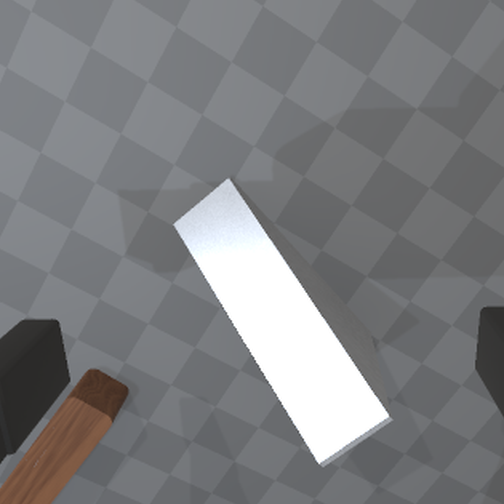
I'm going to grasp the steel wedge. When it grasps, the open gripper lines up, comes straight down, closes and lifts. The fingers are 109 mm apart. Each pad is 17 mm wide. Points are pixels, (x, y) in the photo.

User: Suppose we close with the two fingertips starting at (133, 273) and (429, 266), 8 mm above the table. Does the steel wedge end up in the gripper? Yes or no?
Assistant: Yes
